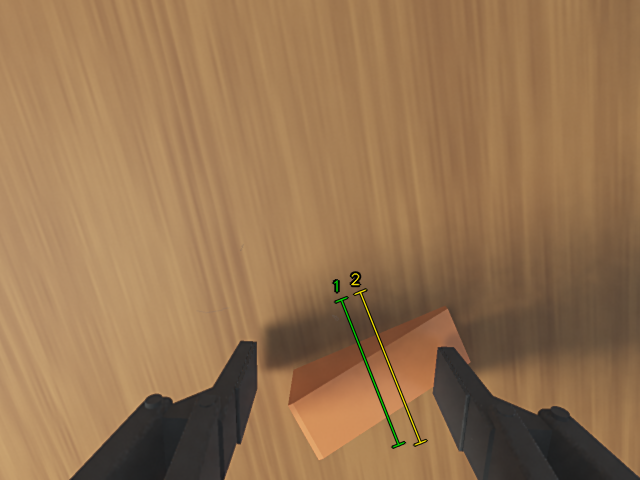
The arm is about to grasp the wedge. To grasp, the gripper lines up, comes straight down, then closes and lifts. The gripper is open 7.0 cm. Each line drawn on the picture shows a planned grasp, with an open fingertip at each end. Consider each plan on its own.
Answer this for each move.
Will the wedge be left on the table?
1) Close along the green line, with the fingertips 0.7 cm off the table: No
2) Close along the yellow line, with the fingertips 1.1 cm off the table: No
